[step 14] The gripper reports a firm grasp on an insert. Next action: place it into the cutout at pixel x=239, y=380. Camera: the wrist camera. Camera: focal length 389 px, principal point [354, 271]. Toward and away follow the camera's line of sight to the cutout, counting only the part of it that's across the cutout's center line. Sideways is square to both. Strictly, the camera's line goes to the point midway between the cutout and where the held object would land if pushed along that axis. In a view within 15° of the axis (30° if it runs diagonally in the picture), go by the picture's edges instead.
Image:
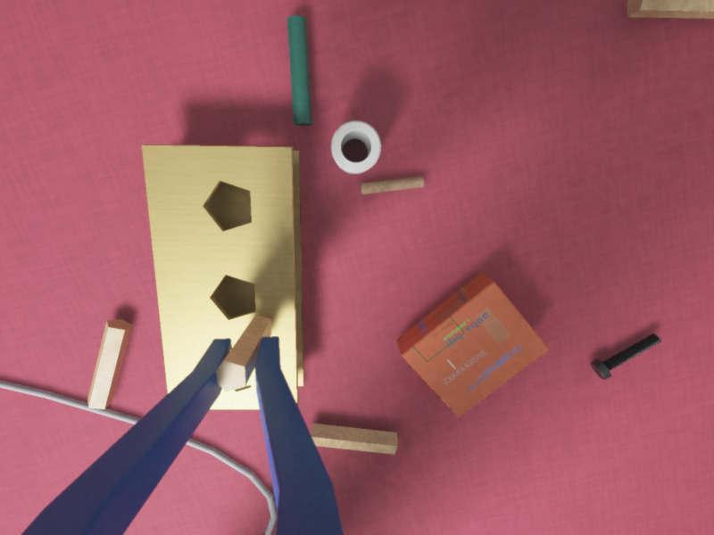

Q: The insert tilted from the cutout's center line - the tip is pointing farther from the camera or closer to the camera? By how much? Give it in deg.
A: 0.4° farther

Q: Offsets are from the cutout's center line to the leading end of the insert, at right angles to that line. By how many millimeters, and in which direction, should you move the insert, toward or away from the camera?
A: 31 mm away from the camera

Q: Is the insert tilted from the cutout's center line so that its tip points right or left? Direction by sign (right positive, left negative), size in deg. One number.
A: 0.0

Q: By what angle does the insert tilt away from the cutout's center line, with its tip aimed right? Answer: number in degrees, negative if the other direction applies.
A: 0.0
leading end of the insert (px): [260, 326]
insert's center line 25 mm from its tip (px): [247, 347]
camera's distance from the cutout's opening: 21.0 cm
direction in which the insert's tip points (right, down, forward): [-0.02, -0.22, 0.97]

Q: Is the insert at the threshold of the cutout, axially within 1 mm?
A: yes
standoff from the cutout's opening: 0 mm
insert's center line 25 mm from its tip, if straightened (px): [247, 348]
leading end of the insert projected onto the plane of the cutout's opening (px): [260, 326]
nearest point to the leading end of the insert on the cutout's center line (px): [239, 380]
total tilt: 0.4°
